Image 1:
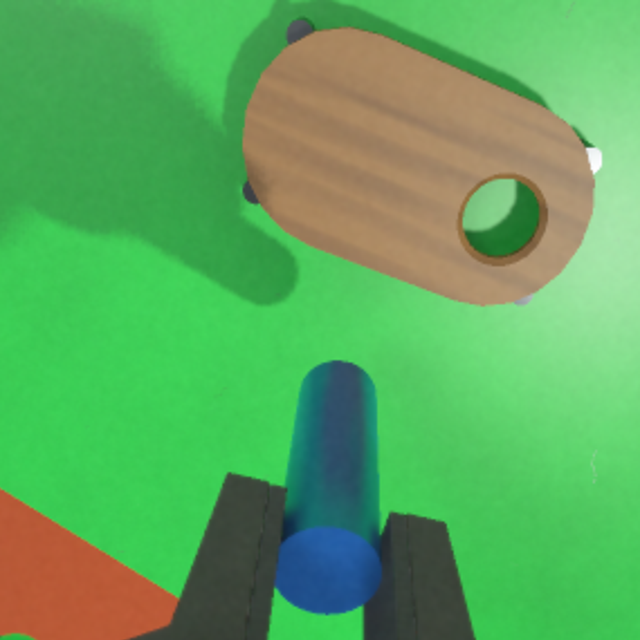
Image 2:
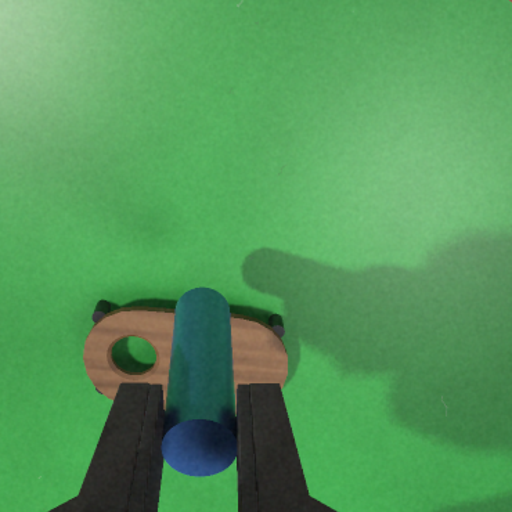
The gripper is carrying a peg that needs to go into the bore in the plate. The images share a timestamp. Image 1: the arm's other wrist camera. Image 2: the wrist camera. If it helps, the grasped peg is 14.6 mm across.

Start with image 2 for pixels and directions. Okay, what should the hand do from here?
Shift the peg 18.2 mm to the left and 36.4 mm away from the viewer. Then guide it straight in.
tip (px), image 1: (337, 396)
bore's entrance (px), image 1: (502, 221)
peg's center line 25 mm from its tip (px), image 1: (333, 462)
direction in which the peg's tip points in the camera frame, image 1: [0.01, -0.56, 0.83]
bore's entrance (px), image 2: (133, 358)
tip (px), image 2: (202, 312)
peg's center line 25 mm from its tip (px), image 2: (201, 363)
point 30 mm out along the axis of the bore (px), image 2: (121, 410)
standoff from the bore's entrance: 29.7 mm
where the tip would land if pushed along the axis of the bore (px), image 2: (204, 268)
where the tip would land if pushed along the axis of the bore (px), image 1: (340, 336)
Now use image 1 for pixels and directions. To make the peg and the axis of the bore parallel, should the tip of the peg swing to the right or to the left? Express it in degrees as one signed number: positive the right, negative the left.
0
